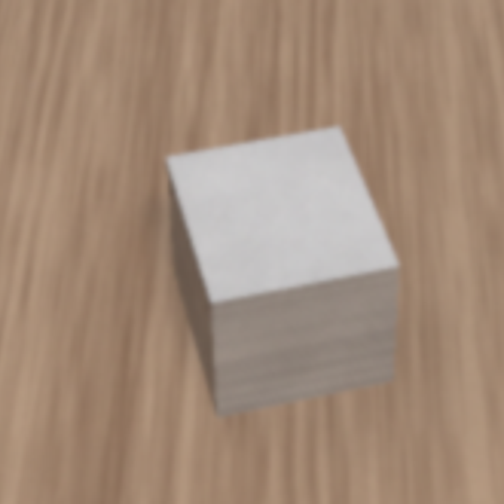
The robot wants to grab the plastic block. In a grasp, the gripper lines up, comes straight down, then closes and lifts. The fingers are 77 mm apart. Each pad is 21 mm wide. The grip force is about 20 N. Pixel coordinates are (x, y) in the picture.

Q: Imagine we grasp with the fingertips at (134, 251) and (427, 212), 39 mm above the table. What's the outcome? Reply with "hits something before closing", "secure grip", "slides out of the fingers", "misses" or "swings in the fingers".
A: secure grip
